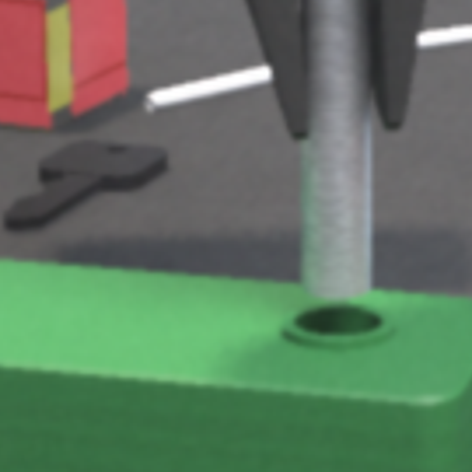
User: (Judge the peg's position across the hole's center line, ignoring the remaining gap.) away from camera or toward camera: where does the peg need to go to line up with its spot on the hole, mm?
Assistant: toward camera, 3.0 mm
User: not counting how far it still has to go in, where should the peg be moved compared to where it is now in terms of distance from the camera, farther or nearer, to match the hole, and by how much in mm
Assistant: nearer, 3.0 mm
